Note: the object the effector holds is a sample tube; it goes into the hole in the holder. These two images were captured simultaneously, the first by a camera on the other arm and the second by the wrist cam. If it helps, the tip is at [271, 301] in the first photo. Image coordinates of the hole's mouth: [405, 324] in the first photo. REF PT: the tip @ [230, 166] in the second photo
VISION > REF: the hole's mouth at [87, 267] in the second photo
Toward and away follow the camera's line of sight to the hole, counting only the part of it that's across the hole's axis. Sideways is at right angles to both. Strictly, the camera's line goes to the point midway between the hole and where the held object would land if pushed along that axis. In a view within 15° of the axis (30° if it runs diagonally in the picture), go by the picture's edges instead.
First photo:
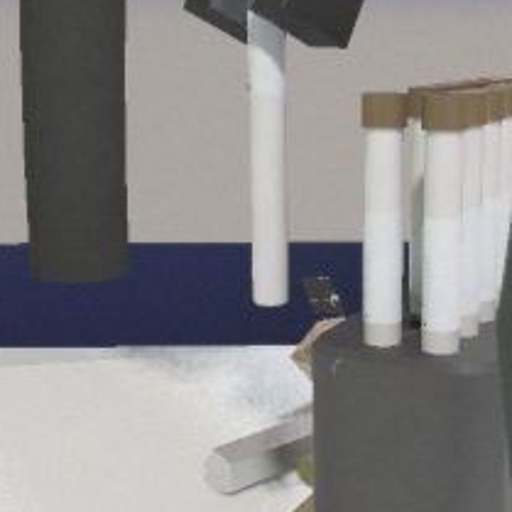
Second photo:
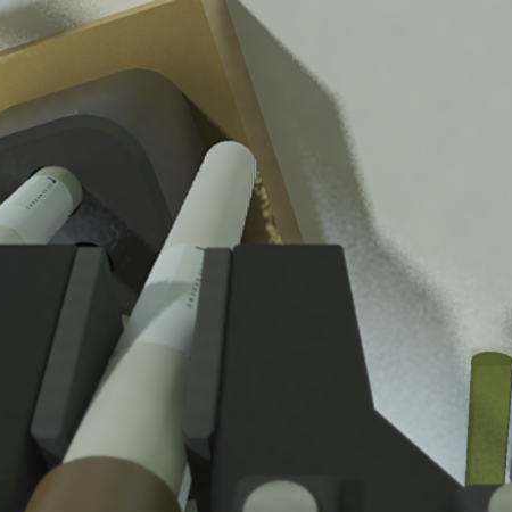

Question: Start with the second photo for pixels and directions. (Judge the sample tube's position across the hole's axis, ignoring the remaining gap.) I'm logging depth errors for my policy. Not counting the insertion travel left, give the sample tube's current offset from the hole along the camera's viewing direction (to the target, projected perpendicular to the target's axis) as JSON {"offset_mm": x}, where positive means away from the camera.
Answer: {"offset_mm": -29}

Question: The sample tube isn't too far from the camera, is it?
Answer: No, it isn't.
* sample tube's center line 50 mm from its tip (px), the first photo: [267, 89]
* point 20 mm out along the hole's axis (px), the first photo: [406, 241]
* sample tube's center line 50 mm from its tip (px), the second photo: [189, 283]
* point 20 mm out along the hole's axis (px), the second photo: [56, 314]
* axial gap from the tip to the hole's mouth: 5 mm
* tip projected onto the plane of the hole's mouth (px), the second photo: [233, 158]
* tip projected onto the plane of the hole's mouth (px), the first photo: [271, 321]

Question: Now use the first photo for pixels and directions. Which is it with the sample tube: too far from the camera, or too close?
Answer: Too far from the camera, 3 mm.

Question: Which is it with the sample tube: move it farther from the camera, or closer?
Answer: Move it closer to the camera, 3 mm.
